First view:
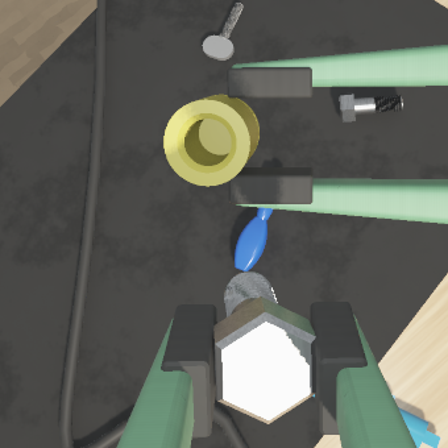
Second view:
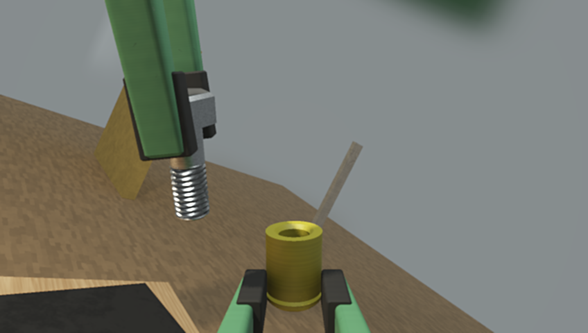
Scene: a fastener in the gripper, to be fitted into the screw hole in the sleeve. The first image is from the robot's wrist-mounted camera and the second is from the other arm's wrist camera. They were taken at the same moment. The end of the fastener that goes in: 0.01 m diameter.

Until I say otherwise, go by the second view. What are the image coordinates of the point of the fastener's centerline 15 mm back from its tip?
x=187, y=165
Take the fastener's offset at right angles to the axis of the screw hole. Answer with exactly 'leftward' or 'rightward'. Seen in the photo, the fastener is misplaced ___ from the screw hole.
leftward
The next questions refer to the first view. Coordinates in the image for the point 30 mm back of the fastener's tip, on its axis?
x=263, y=356
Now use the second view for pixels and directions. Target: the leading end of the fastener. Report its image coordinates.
x=193, y=213
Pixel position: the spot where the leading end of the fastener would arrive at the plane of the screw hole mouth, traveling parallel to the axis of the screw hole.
x=194, y=241
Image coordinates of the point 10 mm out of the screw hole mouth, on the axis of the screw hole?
x=293, y=200
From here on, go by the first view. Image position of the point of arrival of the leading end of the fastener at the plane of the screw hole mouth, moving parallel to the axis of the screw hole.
x=252, y=280
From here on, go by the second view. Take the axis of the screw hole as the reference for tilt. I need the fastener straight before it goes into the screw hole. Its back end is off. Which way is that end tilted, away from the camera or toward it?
Toward the camera.
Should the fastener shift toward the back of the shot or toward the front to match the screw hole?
Toward the back
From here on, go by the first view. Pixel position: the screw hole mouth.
x=206, y=143
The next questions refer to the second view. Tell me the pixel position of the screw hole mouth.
x=293, y=230
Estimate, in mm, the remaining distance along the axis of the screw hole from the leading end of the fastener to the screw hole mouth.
9 mm
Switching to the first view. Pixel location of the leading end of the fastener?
x=248, y=294
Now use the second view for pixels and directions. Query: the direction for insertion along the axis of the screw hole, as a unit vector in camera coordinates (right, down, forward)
[0.00, 0.98, 0.17]
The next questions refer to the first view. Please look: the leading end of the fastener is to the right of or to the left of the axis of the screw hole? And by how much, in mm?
right, 10 mm
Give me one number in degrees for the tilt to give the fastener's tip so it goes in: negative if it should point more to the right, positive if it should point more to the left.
-11°
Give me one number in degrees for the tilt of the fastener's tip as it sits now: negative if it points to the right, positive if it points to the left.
+11°
